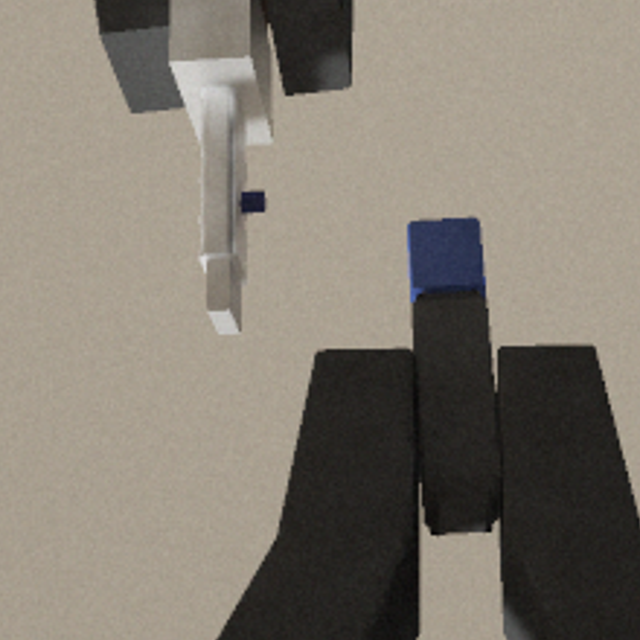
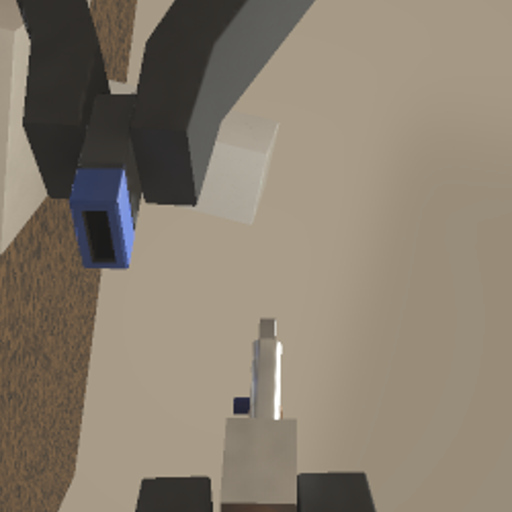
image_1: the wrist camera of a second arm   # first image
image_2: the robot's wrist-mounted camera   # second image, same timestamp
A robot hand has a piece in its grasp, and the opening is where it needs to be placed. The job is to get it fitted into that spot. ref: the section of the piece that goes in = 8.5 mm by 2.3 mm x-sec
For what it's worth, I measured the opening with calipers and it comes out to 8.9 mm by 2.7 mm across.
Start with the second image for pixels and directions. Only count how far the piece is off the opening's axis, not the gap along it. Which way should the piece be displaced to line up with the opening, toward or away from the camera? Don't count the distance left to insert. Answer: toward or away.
toward
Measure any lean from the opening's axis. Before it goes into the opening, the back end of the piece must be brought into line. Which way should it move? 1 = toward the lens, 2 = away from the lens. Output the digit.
2
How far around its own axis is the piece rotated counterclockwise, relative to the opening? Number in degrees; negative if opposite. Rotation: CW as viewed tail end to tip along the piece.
0
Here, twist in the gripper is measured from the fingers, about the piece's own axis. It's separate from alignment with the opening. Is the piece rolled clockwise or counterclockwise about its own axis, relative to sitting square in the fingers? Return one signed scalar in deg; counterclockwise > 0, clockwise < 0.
0
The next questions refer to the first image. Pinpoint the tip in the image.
x=224, y=322
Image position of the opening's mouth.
x=443, y=249
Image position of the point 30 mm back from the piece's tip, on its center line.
x=224, y=61
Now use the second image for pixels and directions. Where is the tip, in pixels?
x=268, y=339
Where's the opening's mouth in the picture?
x=99, y=237
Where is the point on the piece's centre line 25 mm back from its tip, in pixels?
x=262, y=478
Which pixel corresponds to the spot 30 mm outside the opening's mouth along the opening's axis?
x=60, y=426
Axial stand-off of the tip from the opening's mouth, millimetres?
2.0 mm
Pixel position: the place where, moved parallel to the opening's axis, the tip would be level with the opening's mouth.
x=268, y=328
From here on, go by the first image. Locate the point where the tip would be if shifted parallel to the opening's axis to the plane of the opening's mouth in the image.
x=224, y=341
